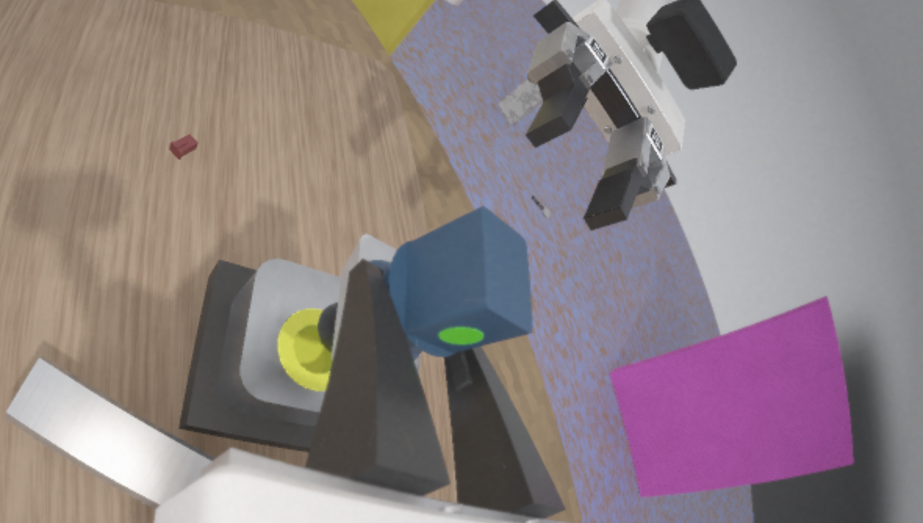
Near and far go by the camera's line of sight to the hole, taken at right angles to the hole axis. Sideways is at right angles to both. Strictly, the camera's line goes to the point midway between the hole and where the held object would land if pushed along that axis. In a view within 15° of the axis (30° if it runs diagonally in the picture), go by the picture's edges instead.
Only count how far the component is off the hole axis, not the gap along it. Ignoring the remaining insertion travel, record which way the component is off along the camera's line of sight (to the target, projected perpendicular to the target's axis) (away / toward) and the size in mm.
Away, 1.2 mm
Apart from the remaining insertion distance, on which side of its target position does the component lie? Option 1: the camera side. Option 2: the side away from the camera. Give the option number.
2
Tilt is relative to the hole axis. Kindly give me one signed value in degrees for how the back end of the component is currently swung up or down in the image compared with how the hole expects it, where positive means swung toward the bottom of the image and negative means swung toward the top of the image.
+7°
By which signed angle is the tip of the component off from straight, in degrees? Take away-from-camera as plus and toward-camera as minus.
-6°
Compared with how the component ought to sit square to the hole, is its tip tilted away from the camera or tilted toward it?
Toward it
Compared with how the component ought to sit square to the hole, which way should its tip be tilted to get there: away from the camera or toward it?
Away from the camera
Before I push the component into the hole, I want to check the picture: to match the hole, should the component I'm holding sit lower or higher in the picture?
lower
